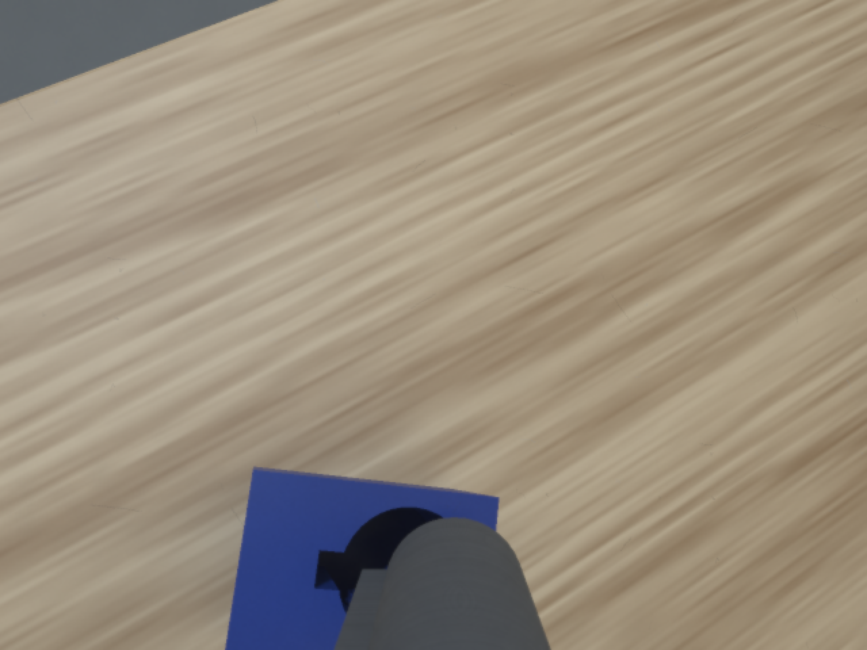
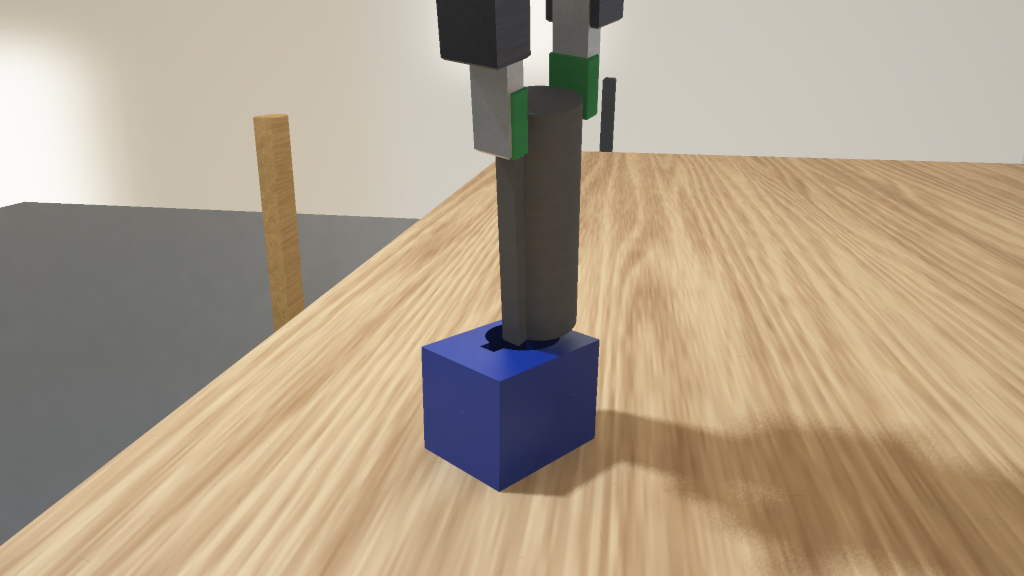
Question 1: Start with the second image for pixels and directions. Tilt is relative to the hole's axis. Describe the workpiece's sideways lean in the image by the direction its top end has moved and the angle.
Left, 2°
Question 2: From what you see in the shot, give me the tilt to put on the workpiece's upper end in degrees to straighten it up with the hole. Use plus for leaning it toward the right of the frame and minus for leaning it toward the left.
2°
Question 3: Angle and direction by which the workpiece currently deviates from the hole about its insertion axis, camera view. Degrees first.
8° counterclockwise
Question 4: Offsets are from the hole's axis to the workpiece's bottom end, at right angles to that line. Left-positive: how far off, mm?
-8.6 mm
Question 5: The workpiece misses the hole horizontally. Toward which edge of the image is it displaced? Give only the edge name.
right
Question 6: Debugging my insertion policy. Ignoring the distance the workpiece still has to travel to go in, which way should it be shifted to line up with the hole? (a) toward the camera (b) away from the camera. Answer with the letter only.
a
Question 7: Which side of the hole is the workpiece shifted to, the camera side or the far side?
The far side, 8.2 mm.
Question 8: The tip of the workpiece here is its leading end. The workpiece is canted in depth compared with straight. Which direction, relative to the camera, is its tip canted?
Away from the camera
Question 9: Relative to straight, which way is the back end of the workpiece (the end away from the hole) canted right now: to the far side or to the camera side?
Camera side
